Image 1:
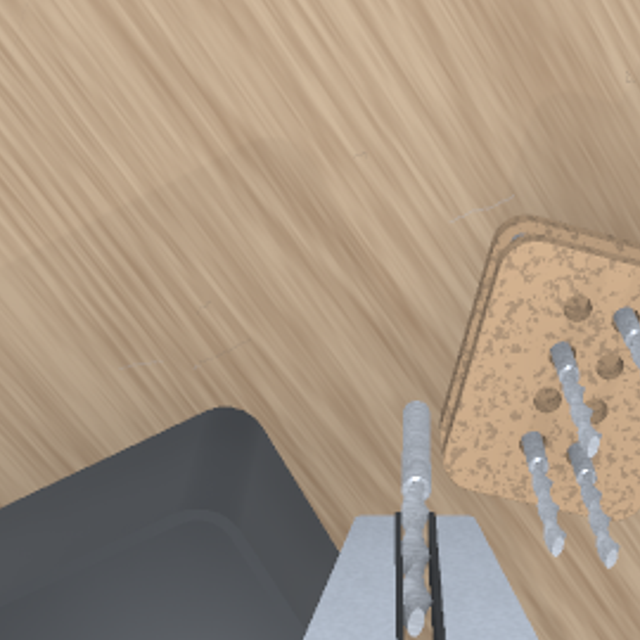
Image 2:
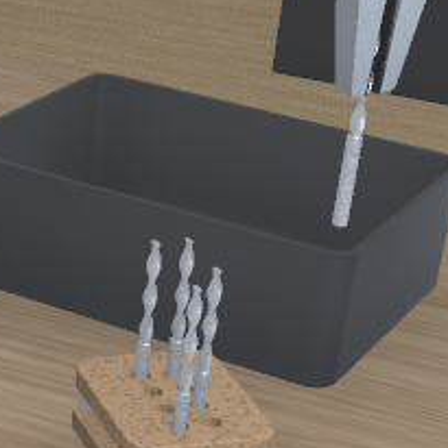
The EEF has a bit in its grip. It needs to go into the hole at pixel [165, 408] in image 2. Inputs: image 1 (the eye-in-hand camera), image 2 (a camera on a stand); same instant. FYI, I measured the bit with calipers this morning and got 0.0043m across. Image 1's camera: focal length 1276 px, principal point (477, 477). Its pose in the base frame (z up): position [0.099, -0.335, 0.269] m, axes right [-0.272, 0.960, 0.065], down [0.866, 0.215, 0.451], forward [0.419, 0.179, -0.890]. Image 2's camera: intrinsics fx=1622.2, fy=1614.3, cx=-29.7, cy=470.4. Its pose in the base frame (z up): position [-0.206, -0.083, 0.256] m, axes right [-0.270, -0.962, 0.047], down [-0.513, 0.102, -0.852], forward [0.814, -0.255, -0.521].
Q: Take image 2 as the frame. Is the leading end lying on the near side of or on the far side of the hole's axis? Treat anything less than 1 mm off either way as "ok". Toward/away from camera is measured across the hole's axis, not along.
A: Far side
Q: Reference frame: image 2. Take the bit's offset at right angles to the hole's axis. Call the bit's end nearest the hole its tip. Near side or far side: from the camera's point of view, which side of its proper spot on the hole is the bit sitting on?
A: Far side
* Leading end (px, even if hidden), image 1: (416, 411)
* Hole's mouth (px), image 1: (609, 366)
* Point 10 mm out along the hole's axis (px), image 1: (617, 385)
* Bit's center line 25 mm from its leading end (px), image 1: (416, 486)
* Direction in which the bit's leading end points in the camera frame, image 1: [-0.04, -0.48, 0.88]
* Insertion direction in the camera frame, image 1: [-0.06, -0.45, 0.89]
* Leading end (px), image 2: (339, 224)
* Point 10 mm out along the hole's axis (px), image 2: (169, 378)
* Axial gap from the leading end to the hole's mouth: 58.1 mm
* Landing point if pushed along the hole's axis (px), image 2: (307, 401)
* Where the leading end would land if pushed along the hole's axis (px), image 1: (410, 295)
